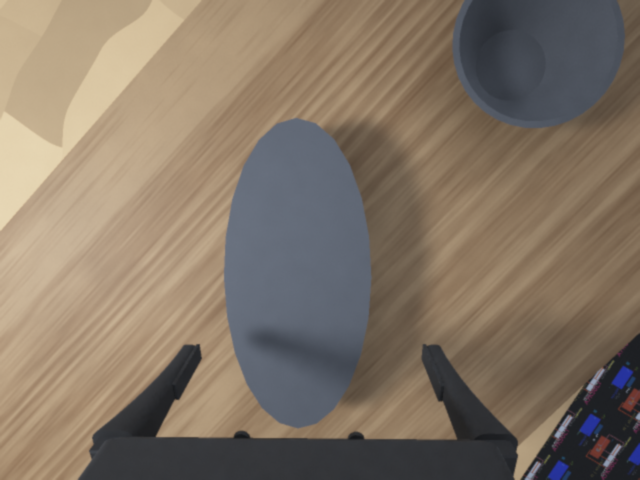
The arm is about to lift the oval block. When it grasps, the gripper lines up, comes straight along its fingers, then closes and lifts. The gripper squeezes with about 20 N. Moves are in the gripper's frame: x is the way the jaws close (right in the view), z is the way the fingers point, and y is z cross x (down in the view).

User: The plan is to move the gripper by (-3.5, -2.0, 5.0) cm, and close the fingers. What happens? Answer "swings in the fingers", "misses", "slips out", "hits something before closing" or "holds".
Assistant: hits something before closing

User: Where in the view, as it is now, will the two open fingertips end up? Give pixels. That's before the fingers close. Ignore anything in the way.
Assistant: (169, 271) and (342, 270)
